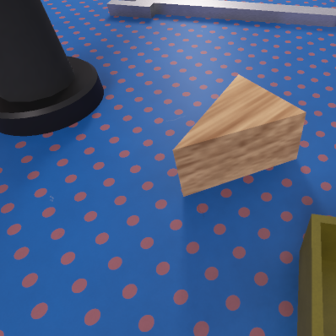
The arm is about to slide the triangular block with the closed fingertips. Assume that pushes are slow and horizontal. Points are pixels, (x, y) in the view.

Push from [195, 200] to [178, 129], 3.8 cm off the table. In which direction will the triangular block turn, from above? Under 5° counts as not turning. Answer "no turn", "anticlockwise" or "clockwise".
clockwise
